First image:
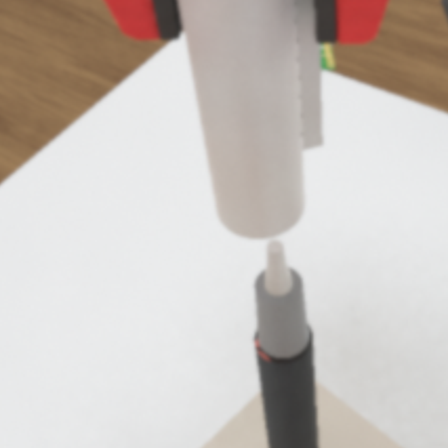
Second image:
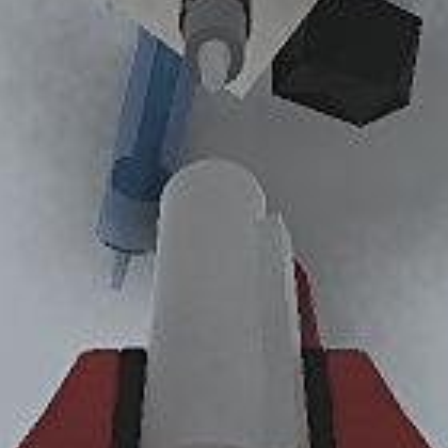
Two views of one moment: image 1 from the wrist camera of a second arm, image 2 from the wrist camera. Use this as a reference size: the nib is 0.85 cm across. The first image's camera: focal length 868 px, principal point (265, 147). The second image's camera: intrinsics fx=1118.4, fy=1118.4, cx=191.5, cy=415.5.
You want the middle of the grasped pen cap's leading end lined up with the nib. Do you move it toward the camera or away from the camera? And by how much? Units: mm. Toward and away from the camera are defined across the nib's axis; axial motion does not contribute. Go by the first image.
7.7 mm away

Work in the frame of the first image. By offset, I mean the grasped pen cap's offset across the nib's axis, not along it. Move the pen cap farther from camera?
Yes

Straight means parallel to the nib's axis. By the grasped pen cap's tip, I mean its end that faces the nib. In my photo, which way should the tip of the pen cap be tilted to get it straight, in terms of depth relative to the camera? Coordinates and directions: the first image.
Toward the camera

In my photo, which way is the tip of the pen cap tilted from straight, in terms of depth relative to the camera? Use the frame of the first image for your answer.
Away from the camera

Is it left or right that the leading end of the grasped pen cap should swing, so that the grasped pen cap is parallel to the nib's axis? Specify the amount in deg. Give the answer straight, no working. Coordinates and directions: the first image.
0°
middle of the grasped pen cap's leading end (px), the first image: (260, 204)
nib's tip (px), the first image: (275, 246)
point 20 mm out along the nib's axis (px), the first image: (265, 146)
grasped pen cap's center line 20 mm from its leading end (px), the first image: (247, 88)
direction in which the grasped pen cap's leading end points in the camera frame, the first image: [0.07, 0.68, 0.73]
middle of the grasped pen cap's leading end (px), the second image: (213, 205)
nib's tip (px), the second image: (213, 81)
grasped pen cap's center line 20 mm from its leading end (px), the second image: (211, 307)
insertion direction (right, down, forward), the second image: [0.03, -0.58, 0.81]
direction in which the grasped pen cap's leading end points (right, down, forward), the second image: [0.02, -0.63, 0.78]
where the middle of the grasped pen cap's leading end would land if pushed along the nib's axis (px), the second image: (214, 144)
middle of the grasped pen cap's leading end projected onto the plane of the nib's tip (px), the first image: (269, 289)
